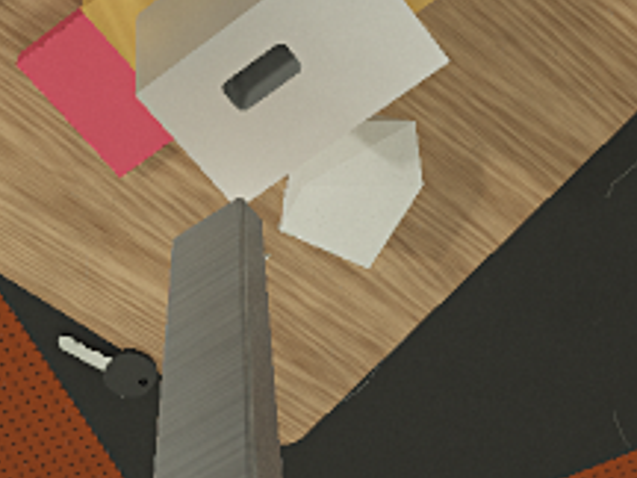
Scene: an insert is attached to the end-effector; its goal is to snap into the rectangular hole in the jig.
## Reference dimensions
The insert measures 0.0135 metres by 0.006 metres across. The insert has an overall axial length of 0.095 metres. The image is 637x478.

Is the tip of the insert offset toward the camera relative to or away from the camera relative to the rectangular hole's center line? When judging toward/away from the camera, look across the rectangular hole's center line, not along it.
away

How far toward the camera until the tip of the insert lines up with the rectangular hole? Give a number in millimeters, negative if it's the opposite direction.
6.4

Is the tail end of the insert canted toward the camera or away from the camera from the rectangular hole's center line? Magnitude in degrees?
0°

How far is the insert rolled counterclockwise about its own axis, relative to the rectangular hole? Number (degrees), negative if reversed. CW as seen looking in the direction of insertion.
0

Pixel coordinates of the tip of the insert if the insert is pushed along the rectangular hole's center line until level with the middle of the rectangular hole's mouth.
(201, 121)

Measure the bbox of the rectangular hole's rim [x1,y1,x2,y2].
[218, 40, 305, 114]

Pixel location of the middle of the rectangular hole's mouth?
(261, 77)

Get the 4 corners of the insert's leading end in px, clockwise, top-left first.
(169, 241), (240, 195), (264, 222), (193, 267)

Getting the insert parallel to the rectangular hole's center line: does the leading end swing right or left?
left

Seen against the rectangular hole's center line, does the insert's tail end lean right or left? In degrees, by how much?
left, 5°

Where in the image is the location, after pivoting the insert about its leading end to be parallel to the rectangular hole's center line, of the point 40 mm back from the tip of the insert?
(245, 441)

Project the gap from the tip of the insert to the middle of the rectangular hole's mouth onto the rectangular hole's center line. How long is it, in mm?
36.7 mm

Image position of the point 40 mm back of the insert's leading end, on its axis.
(216, 446)

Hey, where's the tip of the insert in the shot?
(216, 232)

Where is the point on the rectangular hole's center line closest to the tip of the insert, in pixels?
(292, 178)

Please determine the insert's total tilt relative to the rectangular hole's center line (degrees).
5°
